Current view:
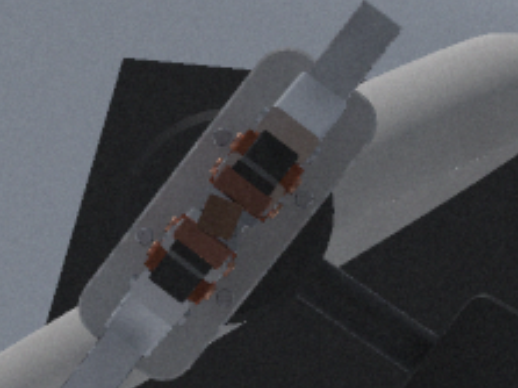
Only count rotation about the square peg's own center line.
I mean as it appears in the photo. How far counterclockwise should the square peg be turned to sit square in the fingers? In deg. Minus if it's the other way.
-16
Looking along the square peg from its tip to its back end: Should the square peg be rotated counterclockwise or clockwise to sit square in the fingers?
clockwise
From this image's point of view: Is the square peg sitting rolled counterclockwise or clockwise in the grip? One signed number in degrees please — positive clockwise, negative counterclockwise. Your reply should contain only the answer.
-16
